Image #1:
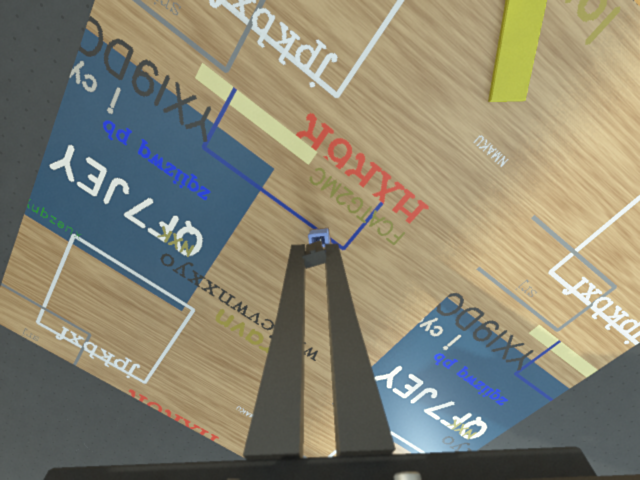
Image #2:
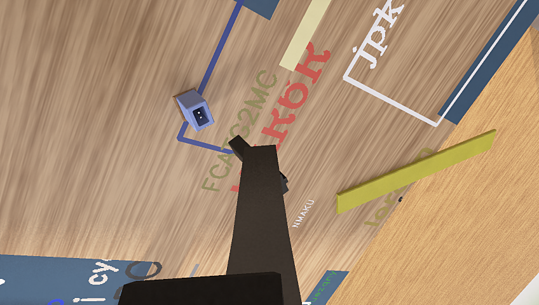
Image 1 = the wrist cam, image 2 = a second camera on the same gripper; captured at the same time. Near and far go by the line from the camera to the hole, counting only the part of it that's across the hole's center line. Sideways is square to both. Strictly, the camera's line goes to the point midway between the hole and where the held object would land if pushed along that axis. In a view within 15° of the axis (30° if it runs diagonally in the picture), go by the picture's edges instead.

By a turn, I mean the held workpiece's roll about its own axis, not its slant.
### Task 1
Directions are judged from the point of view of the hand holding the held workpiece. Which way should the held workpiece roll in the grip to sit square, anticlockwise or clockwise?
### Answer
clockwise
